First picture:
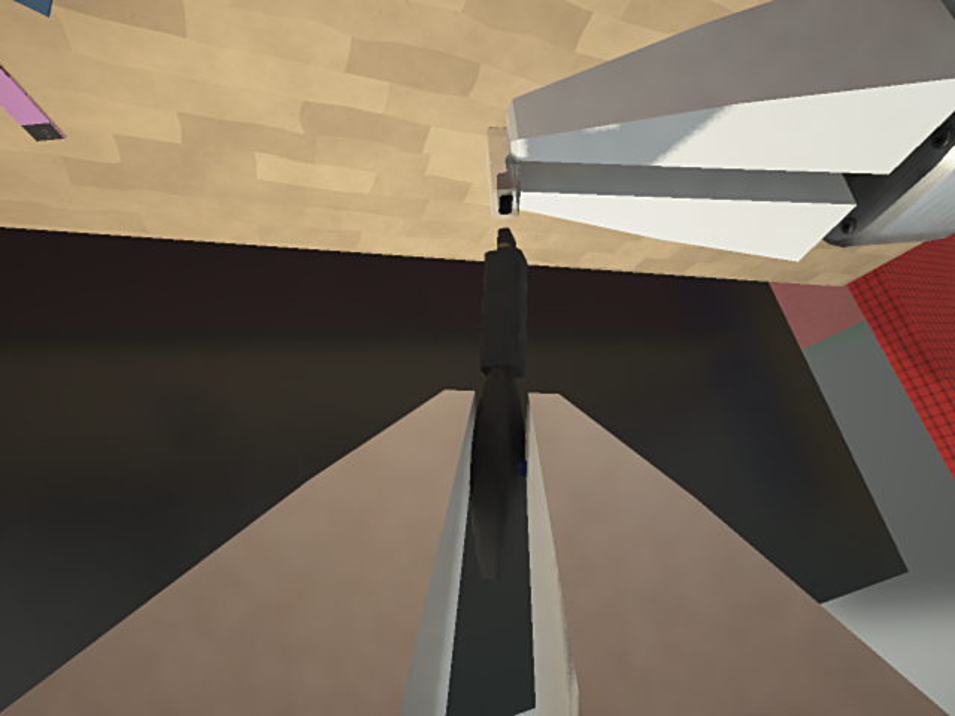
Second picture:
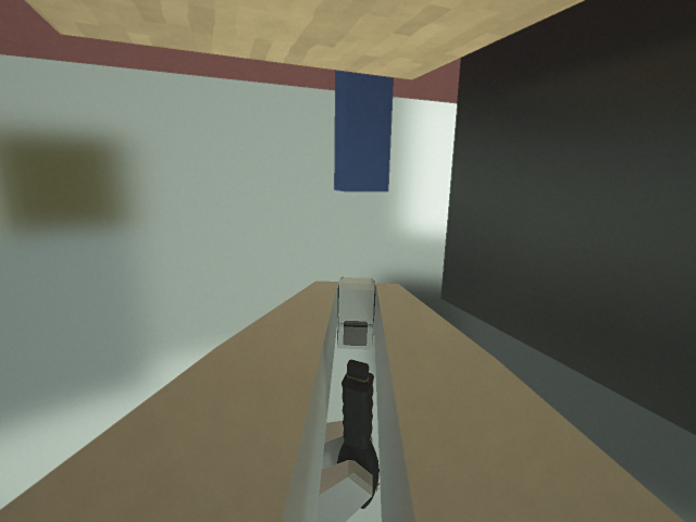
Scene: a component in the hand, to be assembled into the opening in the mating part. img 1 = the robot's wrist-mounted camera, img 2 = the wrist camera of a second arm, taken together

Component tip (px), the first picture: [507, 235]
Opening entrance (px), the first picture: [505, 204]
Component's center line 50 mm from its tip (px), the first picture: [501, 413]
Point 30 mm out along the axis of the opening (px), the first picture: [515, 298]
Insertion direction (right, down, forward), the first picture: [-0.06, -0.92, 0.39]
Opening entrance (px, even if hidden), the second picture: [354, 342]
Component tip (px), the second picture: [357, 364]
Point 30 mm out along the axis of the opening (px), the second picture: [352, 409]
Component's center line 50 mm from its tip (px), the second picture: [357, 453]
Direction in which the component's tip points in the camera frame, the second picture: [-0.01, -0.89, -0.45]
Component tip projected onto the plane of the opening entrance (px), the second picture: [358, 342]
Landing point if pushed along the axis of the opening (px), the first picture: [504, 208]
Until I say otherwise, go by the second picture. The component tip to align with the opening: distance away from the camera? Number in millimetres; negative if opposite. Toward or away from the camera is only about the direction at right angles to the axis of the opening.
-0.4
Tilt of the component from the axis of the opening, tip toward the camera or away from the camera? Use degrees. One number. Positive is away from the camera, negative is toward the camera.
-6.4
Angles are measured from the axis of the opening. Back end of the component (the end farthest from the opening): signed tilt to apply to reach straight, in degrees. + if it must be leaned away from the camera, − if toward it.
-6.4°
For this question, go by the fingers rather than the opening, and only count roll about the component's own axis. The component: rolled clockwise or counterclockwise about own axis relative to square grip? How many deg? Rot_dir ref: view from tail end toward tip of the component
Counterclockwise, 17.7 deg
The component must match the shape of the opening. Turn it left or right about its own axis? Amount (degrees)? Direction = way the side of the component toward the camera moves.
Right, 18.9 deg
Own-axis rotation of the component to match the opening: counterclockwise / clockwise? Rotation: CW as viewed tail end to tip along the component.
Clockwise
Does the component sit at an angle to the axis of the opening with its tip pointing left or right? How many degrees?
Left, 1.8 deg
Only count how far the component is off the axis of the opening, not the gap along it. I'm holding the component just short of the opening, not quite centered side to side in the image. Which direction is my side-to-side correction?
Leftward.
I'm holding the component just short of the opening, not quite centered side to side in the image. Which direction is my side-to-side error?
Rightward.
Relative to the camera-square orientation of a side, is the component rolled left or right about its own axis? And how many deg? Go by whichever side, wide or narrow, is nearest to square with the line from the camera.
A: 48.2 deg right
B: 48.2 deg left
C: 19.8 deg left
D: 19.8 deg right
C
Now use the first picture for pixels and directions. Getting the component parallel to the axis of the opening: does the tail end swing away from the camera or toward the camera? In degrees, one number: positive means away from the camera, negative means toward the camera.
-1.1
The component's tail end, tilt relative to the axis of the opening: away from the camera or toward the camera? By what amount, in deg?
Away, 1.1 deg
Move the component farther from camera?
No
